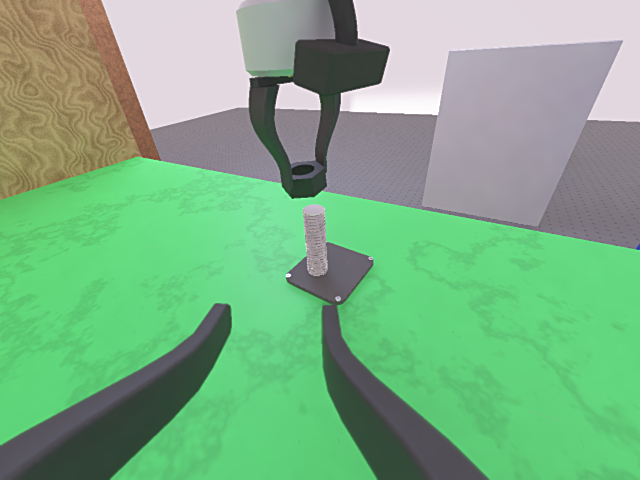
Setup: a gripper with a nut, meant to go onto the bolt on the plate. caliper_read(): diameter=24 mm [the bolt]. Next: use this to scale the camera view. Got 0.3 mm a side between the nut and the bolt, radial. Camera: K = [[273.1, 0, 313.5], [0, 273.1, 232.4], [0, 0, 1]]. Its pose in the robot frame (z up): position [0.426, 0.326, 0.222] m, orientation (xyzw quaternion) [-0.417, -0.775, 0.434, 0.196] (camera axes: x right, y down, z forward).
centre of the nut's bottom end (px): (305, 188)
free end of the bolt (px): (313, 209)
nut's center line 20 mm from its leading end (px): (302, 170)
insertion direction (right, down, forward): [0.06, 0.83, 0.55]
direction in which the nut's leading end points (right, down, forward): [0.13, 0.78, 0.61]
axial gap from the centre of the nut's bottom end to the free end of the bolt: 21.2 mm

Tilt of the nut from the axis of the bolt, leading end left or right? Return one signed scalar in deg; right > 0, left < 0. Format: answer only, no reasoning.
4

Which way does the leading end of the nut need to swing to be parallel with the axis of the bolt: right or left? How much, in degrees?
left, 4 degrees

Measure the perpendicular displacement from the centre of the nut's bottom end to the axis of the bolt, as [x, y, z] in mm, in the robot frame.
[0.6, 9.4, 0.0]

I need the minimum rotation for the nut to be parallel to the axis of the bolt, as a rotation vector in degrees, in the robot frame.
[-1, -6, 0]

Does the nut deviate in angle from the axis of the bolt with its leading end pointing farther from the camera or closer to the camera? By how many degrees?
farther, 4 degrees

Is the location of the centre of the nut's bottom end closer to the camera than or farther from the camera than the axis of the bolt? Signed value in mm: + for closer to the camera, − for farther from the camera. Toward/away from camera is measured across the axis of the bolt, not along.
-6.3

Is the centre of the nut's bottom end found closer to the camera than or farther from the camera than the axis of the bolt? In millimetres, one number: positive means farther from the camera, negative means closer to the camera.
6.3

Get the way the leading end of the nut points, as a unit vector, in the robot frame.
[-0.11, 0.01, -0.99]
